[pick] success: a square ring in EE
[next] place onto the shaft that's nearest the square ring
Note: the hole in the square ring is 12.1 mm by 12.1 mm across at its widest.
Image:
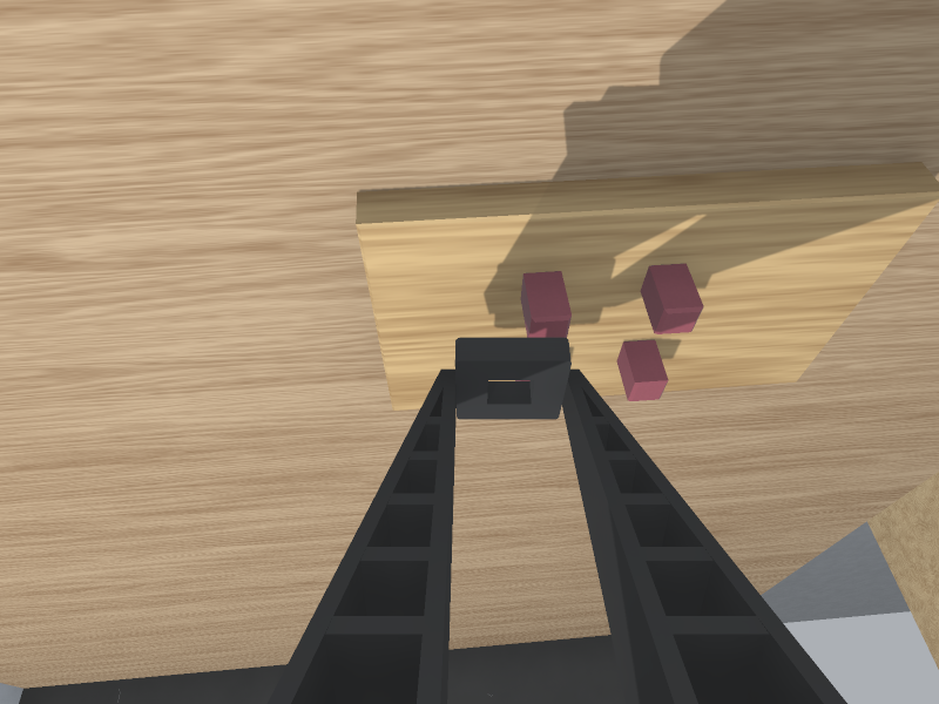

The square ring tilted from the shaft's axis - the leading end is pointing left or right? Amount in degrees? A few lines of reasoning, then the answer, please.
Leading end at [509, 369]
10 mm back along its center line: [510, 400]
If it were straight, that would be at [513, 400]
The difference has a component of 3.1 px left
At about 3.8 px/mm, that's 3.1 / 3.8 = 0.8 mm
Its tail end leans asin(0.8 / 10) = 5° that way, so its leading end points right
Final answer: 5° right

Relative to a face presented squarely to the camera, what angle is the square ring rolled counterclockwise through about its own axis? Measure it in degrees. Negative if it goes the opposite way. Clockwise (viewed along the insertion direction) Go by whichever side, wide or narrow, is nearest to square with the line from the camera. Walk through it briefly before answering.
Across its leading end, its midline runs from [456, 369] to [562, 369]
Square to the camera, that would run from [456, 371] to [562, 366]
So it's rolled about 5° clockwise
Final answer: -5

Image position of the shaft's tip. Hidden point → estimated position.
[550, 331]

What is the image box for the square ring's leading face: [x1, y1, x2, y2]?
[455, 336, 569, 397]

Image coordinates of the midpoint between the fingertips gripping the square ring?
[509, 385]

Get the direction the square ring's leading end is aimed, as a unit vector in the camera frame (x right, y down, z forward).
[0.00, -0.81, 0.59]

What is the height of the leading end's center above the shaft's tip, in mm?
9.7

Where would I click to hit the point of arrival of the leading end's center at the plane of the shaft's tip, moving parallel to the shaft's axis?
[505, 340]
